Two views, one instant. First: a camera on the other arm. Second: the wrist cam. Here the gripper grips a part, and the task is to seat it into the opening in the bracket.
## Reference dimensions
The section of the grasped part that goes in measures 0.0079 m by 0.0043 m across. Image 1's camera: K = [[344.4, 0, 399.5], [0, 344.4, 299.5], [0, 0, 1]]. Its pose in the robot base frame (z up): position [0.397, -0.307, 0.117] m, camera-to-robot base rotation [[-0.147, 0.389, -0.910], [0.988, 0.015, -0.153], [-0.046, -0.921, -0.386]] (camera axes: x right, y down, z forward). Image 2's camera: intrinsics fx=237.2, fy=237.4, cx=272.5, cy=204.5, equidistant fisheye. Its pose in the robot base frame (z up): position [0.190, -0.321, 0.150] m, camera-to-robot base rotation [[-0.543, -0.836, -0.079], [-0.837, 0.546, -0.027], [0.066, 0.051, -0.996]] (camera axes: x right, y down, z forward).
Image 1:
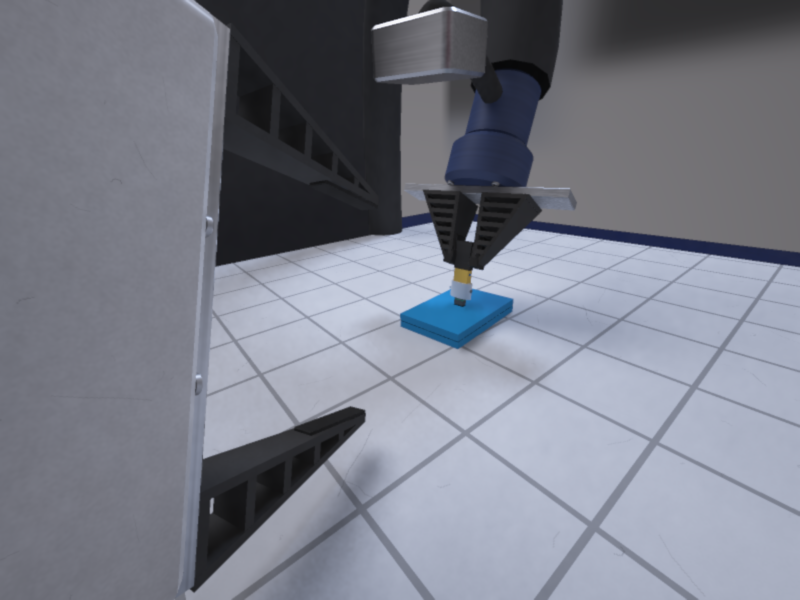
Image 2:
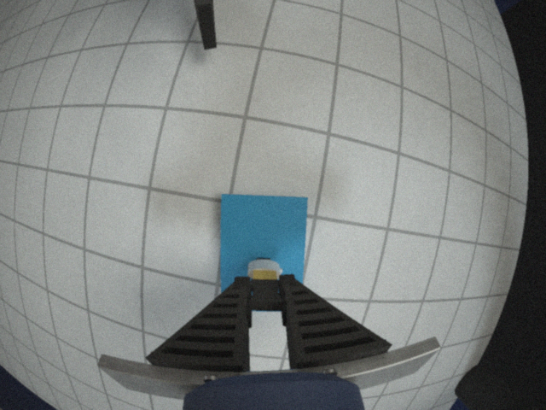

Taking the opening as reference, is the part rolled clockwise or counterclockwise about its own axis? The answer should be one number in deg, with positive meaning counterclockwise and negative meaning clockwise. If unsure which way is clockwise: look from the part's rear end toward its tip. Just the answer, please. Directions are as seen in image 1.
-1
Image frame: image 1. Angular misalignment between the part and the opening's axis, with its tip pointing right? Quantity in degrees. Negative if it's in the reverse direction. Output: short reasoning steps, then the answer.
Tip at (459, 304)
30 mm back along its center line: (463, 265)
If it were straight, that would be at (460, 266)
The difference has a component of 3.1 px right
At about 1.39 px/mm, that's 3.1 / 1.39 = 2.2 mm
Its rear end leans asin(2.2 / 30) = 4° that way, so its tip points left
Answer: -4
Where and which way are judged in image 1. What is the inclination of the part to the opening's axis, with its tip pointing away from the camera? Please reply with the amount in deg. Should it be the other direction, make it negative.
-6
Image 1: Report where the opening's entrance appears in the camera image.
(459, 304)
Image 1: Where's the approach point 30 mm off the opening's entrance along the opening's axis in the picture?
(460, 266)
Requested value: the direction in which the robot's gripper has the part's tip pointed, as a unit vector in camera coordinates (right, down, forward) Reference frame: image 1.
[-0.04, 0.95, 0.30]
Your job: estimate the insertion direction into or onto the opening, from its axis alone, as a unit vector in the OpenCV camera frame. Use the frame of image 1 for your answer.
[0.05, 0.92, 0.39]
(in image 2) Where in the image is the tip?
(263, 261)
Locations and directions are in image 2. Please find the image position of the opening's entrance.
(263, 261)
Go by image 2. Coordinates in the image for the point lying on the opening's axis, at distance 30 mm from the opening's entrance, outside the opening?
(265, 278)
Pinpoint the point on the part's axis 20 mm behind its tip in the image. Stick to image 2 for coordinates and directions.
(264, 276)
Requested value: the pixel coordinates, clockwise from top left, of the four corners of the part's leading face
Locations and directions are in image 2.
(257, 258), (270, 258), (270, 265), (257, 264)
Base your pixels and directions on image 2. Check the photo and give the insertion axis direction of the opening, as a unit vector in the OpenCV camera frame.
[-0.07, -0.05, 1.00]
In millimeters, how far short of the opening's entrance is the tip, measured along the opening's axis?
0.4 mm
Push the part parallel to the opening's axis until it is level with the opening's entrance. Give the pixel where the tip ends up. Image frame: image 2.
(263, 261)
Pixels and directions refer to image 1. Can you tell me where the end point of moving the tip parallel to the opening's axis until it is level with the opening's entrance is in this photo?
(459, 304)
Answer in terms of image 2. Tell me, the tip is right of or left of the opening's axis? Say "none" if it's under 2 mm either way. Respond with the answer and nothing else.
none
